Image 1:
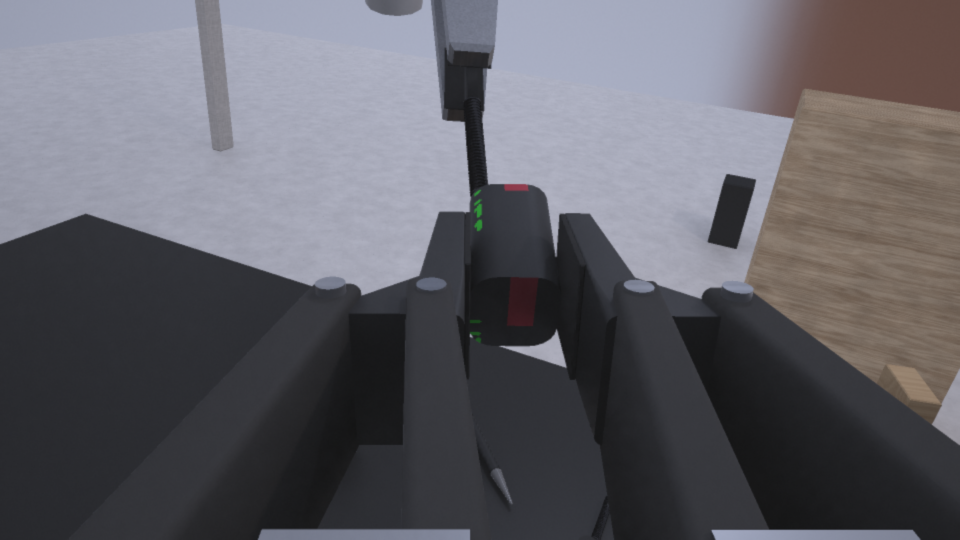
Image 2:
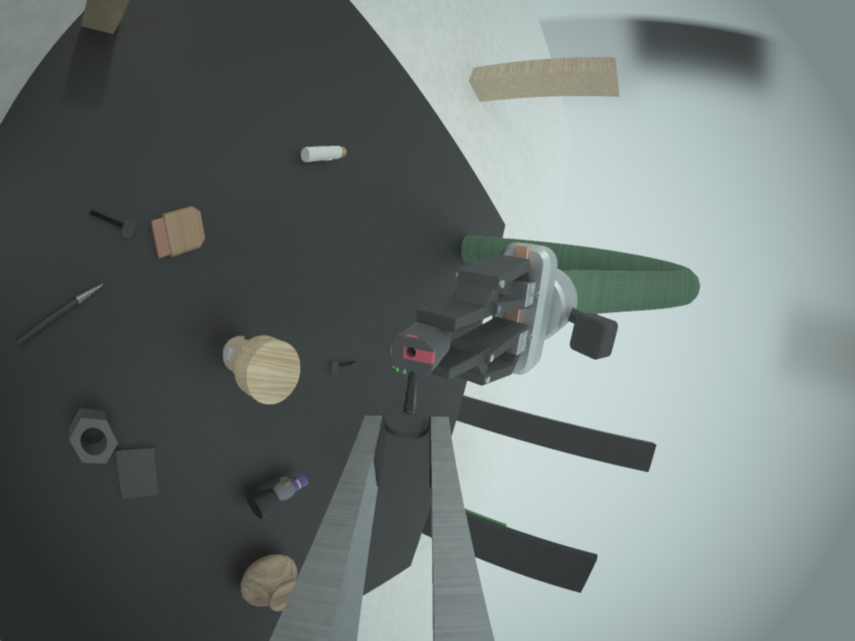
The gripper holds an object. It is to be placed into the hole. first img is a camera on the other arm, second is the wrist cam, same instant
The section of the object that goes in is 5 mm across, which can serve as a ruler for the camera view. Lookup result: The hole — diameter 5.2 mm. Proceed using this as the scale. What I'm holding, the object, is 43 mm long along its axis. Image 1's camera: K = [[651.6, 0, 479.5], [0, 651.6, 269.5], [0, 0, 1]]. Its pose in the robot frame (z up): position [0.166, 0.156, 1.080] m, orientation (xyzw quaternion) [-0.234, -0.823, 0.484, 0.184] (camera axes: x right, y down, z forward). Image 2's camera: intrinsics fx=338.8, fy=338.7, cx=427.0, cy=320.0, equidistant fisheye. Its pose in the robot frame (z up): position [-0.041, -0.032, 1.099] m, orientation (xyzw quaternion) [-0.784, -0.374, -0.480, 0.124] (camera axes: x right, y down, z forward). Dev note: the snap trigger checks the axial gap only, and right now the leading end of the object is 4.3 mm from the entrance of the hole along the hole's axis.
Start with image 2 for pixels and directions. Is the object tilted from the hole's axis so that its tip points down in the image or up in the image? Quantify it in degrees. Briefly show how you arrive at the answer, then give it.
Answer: Tip at (413, 375)
30 mm back along its center line: (408, 413)
If it were straight, that would be at (386, 405)
The difference has a component of 6.1 px down in the image
At about 2.28 px/mm, that's 6.1 / 2.28 = 2.7 mm
Its back end leans asin(2.7 / 30) = 5° that way, so its tip points up in the image
=> Up, 5 degrees

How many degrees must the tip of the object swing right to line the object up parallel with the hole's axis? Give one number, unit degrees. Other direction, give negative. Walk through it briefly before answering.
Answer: Tip at (413, 375)
30 mm back along its center line: (408, 413)
If it were straight, that would be at (386, 405)
The difference has a component of 21.2 px right
At about 2.48 px/mm, that's 21.2 / 2.48 = 8.5 mm
Its back end leans asin(8.5 / 30) = 16° that way, so its tip points left
=> 16

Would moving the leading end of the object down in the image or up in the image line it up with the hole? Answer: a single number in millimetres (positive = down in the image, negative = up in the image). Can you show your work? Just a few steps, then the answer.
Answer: Tip at (413, 375), hole at (410, 352)
Gap along the axis ≈ 4.3 mm
Pushed straight in, it lands at (416, 372)
Its miss has a component of 18.9 px down in the image
Scale that way ≈ 2.01 px/mm
Offset = 18.9 / 2.01 = 9.4 mm
=> -9.4

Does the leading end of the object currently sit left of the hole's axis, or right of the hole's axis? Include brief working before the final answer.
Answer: Tip at (413, 375), hole at (410, 352)
Gap along the axis ≈ 4.3 mm
Pushed straight in, it lands at (416, 372)
Its miss has a component of 6.4 px right
Scale that way ≈ 2.04 px/mm
Offset = 6.4 / 2.04 = 3.1 mm
=> Right
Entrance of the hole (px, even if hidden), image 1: (515, 218)
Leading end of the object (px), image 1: (479, 195)
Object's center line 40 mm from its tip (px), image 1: (470, 82)
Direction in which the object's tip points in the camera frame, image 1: [0.07, 0.86, -0.51]
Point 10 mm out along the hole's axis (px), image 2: (402, 359)
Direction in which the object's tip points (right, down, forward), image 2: [0.03, -0.33, 0.94]
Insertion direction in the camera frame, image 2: [0.31, -0.24, 0.92]
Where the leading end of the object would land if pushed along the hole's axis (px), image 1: (479, 205)
